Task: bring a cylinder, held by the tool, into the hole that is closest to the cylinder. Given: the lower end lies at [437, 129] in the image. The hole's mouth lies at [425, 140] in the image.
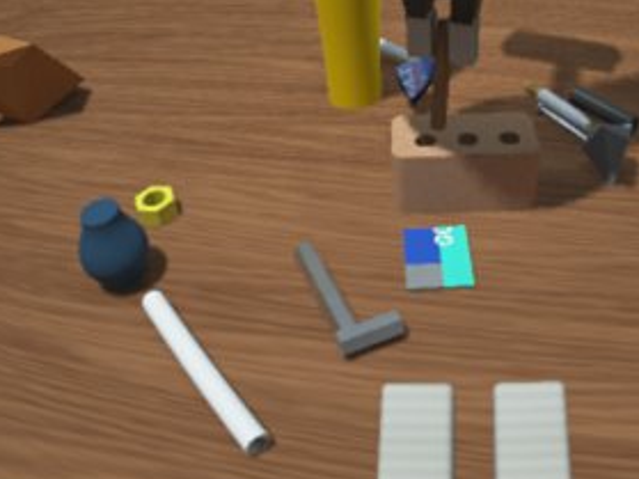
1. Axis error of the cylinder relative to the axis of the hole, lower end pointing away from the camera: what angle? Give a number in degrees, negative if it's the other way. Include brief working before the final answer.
If it were straight, the cylinder would be seen about 57° from end-on
It's seen about 75° from end-on
Its top leans 75 - 57 = 18° away from the camera, so its lower end points towards the camera
Final answer: -18
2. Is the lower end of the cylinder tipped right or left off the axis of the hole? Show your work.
Lower end at [437, 129]
30 mm back along its center line: [443, 52]
If it were straight, that would be at [437, 59]
The difference has a component of 6.8 px right
At about 2.72 px/mm, that's 6.8 / 2.72 = 2.5 mm
Its top leans asin(2.5 / 30) = 5° that way, so its lower end points left
Final answer: Left
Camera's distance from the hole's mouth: 26.6 cm
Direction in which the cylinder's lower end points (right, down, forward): [-0.08, 0.94, 0.32]
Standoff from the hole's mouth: 5.6 mm
